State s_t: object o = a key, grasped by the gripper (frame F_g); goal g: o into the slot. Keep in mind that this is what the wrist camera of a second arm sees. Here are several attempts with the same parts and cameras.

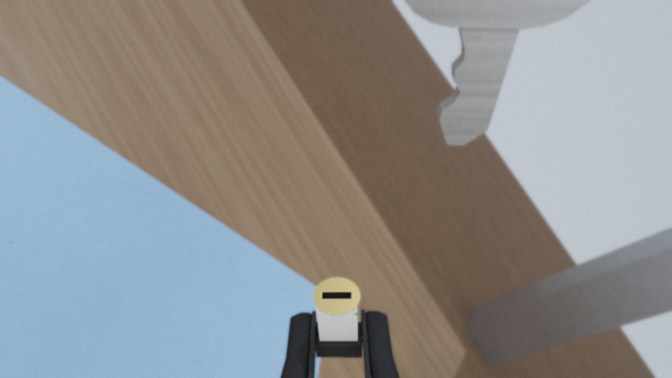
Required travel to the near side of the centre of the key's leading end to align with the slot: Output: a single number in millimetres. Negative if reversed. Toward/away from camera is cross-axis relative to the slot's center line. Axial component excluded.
-21
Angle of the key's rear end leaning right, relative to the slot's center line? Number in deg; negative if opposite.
4
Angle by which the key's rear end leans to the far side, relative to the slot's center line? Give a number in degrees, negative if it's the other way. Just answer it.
-5
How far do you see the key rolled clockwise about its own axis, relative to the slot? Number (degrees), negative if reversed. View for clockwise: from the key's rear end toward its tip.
0
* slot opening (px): [336, 295]
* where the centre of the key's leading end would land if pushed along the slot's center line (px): [418, 366]
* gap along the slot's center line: 69 mm

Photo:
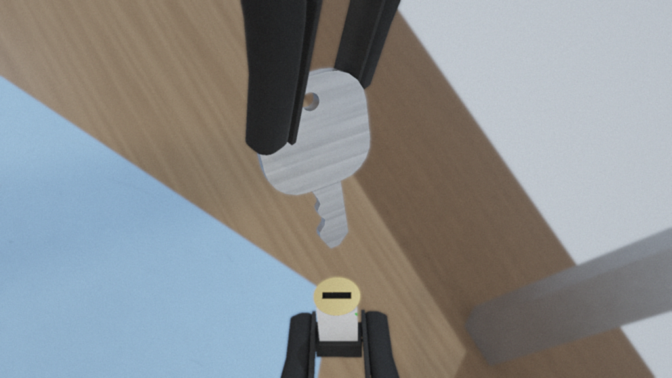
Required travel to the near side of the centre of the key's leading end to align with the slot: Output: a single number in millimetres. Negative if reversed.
-4
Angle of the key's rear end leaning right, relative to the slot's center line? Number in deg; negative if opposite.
-5
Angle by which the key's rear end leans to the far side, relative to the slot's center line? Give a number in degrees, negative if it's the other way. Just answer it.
6
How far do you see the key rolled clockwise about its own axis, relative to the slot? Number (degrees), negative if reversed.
-28
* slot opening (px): [336, 295]
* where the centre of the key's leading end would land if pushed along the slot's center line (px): [336, 306]
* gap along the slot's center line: 27 mm

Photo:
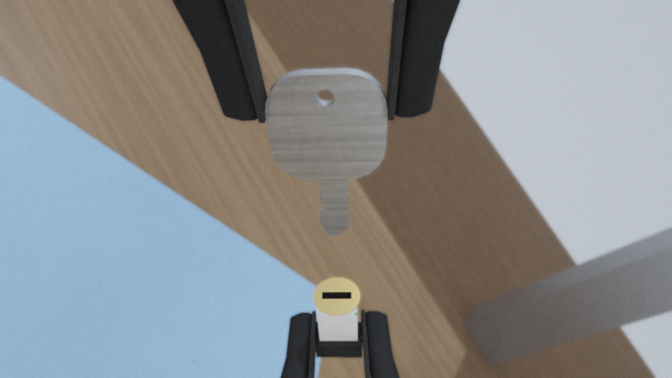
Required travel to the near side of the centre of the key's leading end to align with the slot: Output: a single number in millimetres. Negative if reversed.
0
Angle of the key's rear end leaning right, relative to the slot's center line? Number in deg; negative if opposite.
0
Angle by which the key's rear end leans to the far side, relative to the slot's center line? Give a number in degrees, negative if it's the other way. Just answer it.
0
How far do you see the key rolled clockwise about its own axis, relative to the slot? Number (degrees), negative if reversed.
0
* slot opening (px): [336, 295]
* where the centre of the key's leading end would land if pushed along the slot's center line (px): [336, 295]
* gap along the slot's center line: 27 mm
